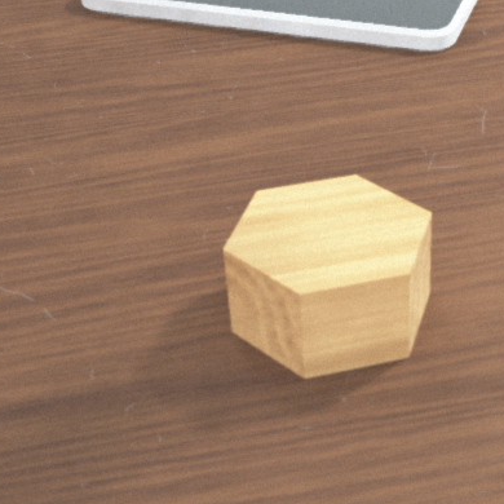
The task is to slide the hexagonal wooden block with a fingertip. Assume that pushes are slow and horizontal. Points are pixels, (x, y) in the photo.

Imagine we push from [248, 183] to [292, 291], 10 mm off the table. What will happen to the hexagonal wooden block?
It slides, and turns counterclockwise by about 40° (seen from above).
